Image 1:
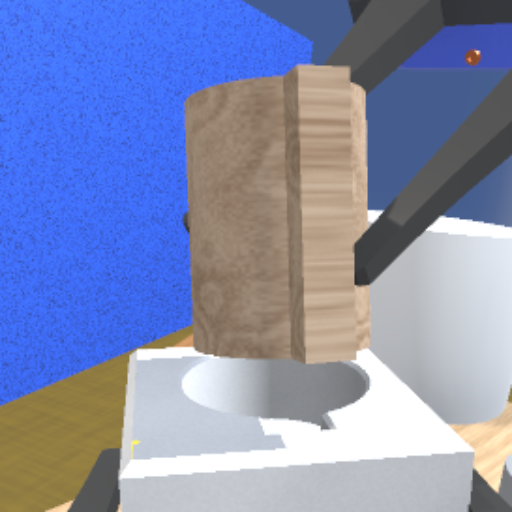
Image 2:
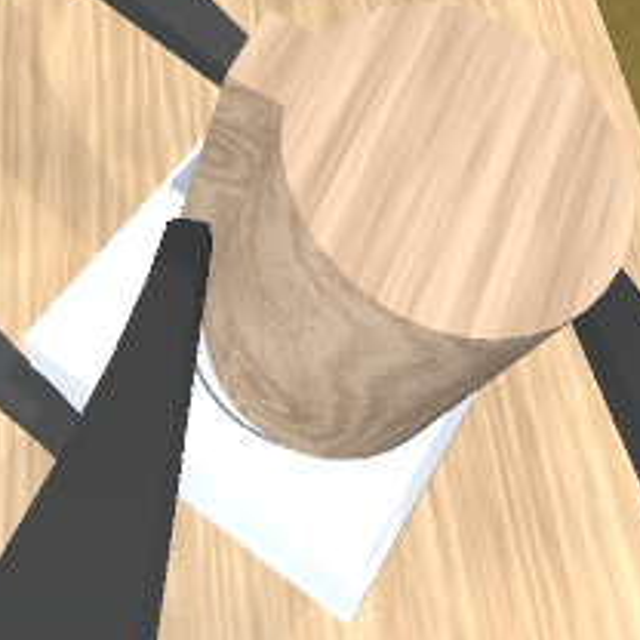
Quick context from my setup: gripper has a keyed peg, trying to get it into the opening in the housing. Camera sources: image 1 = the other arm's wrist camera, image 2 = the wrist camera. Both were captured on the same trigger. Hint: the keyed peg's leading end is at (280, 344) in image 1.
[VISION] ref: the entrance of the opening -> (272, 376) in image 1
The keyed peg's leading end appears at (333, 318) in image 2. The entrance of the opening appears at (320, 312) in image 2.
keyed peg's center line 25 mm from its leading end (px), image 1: (277, 233)
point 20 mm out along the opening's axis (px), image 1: (272, 289)
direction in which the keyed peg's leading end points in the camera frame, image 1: [0.04, 1.00, 0.06]
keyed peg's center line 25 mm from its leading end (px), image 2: (382, 255)
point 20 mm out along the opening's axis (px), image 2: (333, 249)
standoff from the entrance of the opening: 6.2 mm
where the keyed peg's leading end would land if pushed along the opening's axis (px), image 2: (329, 336)
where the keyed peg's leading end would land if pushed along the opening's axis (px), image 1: (280, 370)
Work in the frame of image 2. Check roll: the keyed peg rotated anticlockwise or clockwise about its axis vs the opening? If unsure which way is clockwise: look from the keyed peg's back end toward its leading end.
anticlockwise
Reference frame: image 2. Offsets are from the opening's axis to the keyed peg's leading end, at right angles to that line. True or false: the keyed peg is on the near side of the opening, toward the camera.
True
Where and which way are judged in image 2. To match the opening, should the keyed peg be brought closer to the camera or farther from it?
Farther
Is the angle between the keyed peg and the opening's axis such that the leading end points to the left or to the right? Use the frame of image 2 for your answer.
left
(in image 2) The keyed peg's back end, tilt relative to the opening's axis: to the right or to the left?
right
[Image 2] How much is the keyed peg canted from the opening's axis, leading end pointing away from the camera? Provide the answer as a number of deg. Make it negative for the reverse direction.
4
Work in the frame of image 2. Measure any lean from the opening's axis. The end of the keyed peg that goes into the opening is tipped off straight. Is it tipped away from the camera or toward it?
away
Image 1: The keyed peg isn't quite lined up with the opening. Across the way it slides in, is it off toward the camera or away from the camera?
away
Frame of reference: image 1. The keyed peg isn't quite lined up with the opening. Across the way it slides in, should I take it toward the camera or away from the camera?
toward
